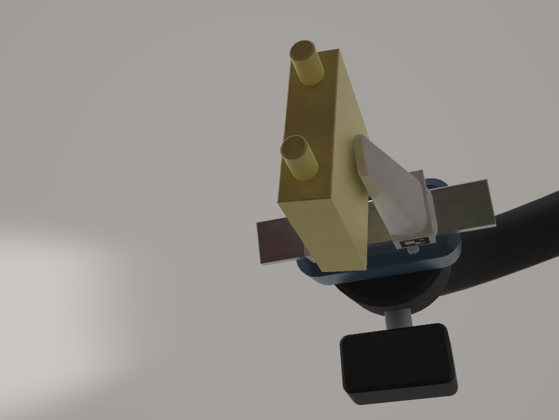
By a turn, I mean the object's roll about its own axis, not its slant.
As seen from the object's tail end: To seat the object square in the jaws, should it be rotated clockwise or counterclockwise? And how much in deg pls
clockwise, 7 degrees
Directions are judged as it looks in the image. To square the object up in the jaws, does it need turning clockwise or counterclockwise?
counterclockwise
